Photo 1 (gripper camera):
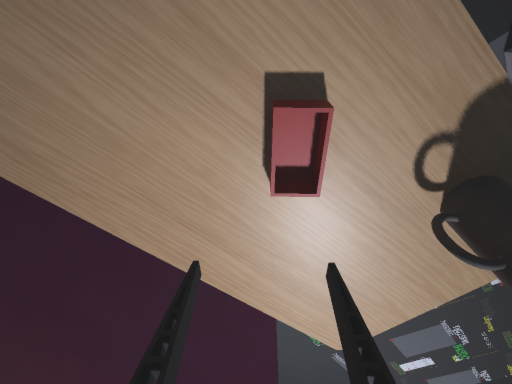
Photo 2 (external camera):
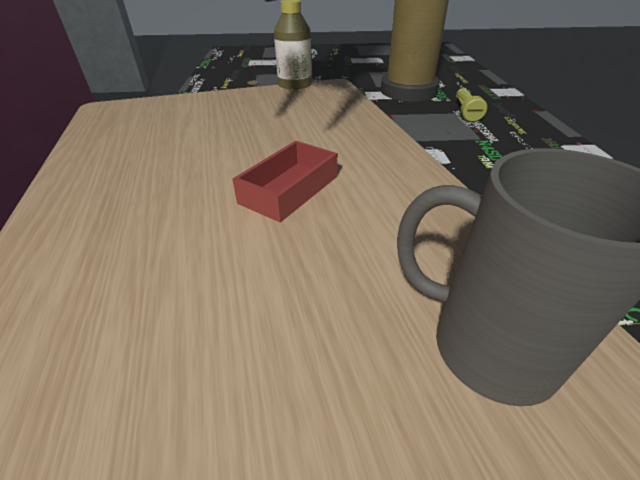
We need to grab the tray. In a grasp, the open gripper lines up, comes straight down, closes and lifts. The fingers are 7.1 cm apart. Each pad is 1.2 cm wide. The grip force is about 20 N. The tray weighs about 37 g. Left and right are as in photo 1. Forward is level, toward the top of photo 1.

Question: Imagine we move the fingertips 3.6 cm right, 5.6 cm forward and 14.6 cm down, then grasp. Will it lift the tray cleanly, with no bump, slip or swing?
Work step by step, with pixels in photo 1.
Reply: Open fingertips: (264, 101) and (342, 101)
Their height above the table: 1.1 cm
Way in: clear.
The fingers overlap it by 1.6 cm from their tips.
Width at the pads: 5.2 cm
Once gripped, the pads press on it head-on.
Weight: about 37 g
Center of mass: (297, 149), 4.5 cm horizontally from the middle of where it's gripped
The pads can hold that.
Answer: Yes
